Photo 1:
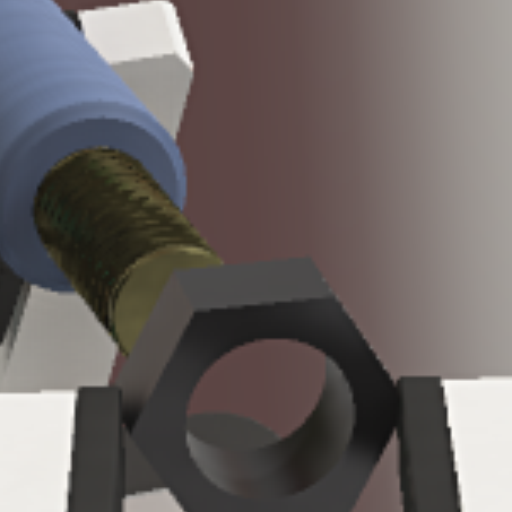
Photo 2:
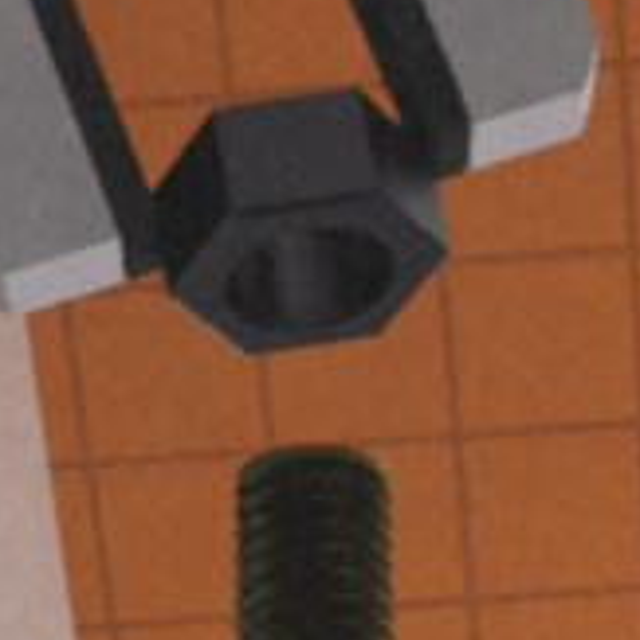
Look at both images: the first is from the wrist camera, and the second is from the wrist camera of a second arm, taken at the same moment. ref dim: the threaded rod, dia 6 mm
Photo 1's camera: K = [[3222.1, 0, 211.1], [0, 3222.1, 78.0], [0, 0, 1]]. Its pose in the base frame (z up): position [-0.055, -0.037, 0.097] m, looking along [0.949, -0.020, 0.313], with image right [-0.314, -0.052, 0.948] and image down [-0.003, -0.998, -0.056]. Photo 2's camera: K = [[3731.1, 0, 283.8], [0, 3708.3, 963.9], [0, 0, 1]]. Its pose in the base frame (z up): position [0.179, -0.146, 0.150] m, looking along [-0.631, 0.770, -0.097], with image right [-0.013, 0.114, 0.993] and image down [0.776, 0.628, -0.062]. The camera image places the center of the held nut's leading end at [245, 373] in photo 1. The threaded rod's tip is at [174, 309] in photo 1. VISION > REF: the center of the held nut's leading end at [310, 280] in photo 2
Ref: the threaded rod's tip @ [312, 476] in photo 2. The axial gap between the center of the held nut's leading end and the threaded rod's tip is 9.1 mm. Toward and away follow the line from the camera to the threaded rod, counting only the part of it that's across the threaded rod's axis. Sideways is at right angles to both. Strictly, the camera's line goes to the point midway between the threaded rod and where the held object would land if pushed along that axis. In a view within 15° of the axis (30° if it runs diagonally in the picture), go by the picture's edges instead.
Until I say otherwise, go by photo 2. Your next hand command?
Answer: Tilt the held nut's rear end 9° right and 6° to the near side, pivoting on its leading end. Move the held nut 1.3 mm to the near side. Then guide it straight on.

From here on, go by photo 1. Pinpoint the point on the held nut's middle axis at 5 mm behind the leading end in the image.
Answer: [269, 418]

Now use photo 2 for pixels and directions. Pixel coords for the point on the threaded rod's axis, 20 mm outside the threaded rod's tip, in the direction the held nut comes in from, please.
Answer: [306, 17]

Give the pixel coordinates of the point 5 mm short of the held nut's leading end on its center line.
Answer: [289, 176]

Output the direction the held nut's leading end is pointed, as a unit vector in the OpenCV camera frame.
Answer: [0.16, 0.90, -0.42]

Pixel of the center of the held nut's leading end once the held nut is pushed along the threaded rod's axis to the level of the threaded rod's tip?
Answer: [312, 491]

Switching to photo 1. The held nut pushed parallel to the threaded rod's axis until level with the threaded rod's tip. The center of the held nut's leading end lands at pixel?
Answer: [173, 282]

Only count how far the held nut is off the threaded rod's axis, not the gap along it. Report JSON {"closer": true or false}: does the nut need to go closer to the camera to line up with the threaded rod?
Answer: {"closer": false}

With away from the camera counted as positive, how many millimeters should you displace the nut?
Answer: 1.1 mm
